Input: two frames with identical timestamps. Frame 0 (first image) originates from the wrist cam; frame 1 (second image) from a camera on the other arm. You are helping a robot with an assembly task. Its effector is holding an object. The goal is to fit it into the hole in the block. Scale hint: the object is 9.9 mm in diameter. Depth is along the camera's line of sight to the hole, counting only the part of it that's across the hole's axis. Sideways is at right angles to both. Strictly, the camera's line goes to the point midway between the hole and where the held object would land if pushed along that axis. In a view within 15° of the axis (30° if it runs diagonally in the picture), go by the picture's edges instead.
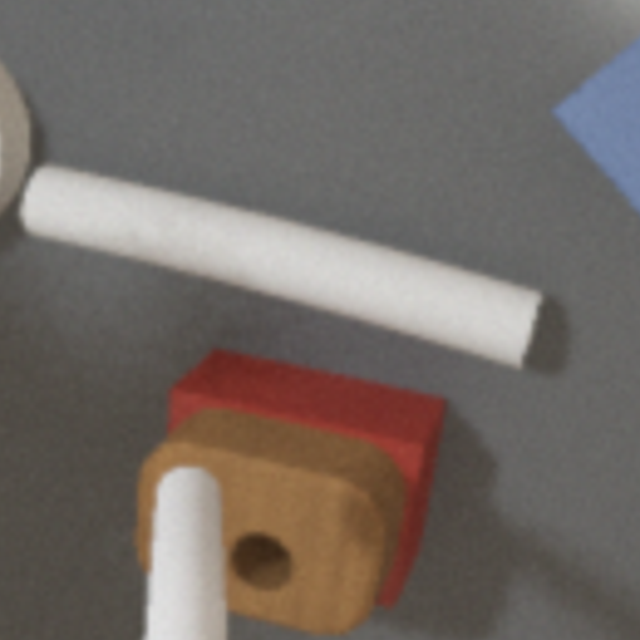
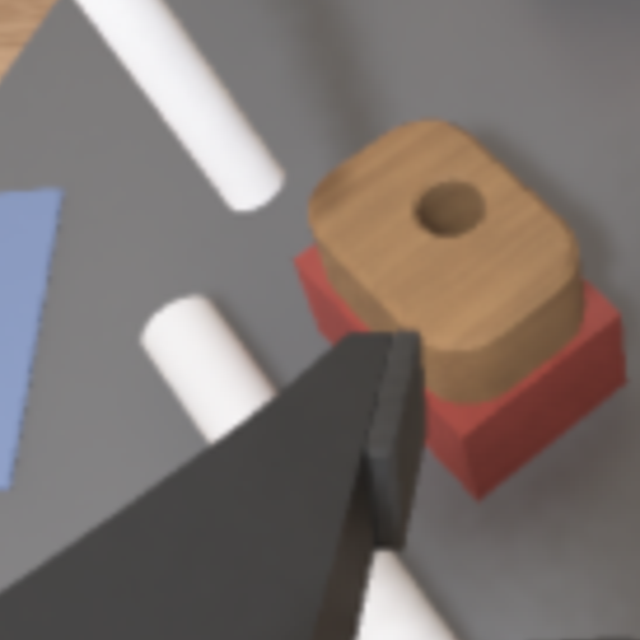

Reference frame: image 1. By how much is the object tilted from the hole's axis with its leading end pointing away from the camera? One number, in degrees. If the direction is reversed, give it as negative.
15
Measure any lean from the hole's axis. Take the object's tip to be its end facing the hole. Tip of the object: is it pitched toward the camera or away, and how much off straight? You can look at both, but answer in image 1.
Away, 15°
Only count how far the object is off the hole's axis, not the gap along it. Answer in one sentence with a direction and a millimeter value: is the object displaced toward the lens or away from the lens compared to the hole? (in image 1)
It is displaced 29.9 mm toward the lens.
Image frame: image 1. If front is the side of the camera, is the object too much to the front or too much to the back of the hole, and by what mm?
Too much to the front, 29.9 mm.
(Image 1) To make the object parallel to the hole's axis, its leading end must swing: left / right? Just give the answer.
Right
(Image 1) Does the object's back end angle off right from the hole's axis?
Yes
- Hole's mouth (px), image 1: (261, 565)
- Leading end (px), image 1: (188, 495)
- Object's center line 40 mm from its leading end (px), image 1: (187, 611)
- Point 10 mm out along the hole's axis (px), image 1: (244, 590)
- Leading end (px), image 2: (256, 187)
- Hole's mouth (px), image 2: (450, 205)
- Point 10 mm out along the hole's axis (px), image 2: (443, 173)
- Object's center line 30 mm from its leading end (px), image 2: (155, 47)
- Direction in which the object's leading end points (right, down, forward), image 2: [0.34, 0.69, 0.63]
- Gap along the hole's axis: 40.2 mm
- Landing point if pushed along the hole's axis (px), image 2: (305, 320)
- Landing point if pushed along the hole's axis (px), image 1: (267, 404)
